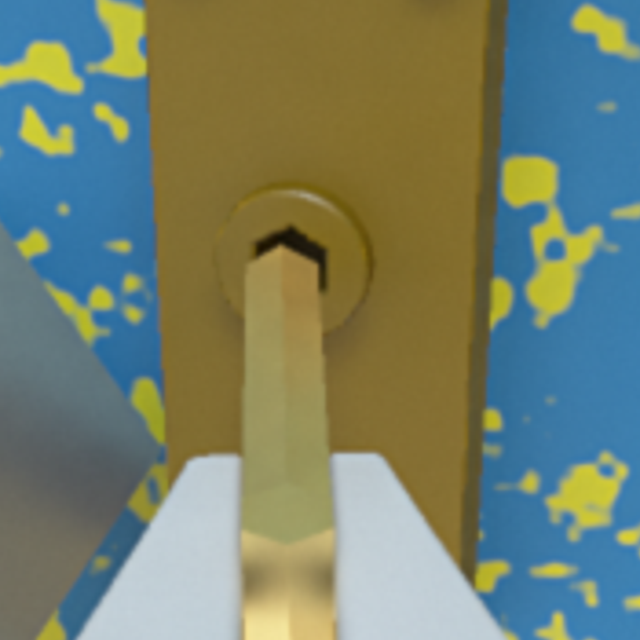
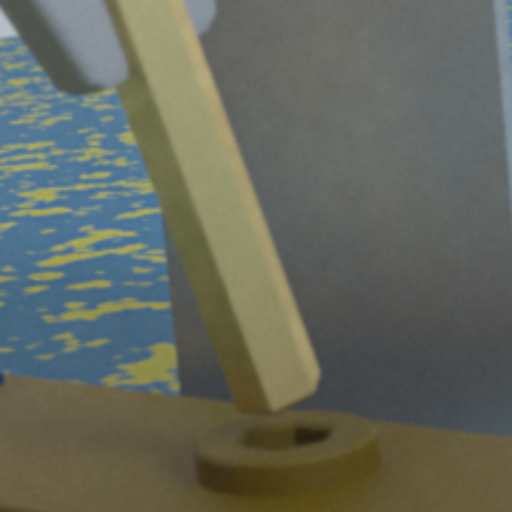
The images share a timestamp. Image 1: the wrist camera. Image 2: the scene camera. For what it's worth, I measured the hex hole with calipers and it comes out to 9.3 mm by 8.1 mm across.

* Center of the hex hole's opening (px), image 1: (289, 267)
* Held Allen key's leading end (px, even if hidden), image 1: (282, 280)
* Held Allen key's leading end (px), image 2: (281, 396)
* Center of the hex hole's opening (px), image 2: (285, 435)
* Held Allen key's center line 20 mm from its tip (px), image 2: (211, 209)
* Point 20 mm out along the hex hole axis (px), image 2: (264, 231)
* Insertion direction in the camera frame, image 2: [0.10, 0.99, 0.11]
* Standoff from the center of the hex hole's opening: 0.38 cm
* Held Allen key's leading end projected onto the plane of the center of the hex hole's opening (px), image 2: (285, 435)
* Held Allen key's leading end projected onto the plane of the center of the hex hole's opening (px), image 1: (290, 267)
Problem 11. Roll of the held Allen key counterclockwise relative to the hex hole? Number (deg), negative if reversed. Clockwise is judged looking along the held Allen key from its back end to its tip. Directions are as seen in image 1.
0
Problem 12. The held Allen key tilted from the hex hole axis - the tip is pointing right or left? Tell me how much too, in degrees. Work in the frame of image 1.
15° left
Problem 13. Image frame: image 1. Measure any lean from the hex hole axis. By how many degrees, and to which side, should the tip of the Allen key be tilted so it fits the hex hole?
15° to the right
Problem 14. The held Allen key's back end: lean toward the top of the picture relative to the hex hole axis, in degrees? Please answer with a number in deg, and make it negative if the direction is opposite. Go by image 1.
-6
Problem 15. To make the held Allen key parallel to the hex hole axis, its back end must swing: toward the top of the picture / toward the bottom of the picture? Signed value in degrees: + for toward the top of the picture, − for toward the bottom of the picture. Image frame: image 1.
6
